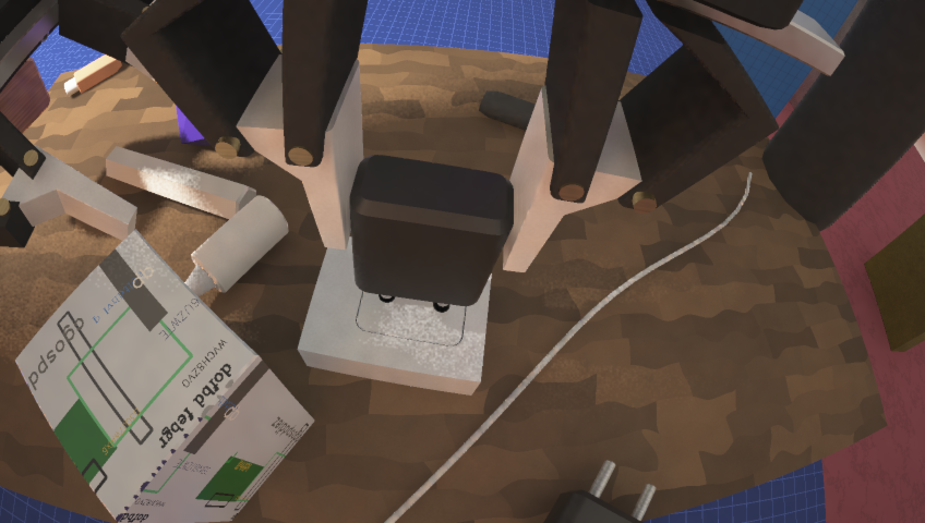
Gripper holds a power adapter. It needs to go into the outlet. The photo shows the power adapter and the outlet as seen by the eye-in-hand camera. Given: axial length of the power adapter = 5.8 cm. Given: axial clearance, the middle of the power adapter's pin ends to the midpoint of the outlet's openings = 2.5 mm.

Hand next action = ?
Twist the power adapter 3° clockwise, as seen from its upper end. Then push it straight in.
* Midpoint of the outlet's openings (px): [414, 300]
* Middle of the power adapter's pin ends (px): [414, 297]
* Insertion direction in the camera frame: [-0.14, 0.51, 0.85]
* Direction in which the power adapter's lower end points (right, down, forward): [-0.17, 0.51, 0.84]
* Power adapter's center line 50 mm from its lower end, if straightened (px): [425, 206]
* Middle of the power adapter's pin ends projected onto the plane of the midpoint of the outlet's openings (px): [414, 300]
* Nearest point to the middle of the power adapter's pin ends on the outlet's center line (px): [414, 296]
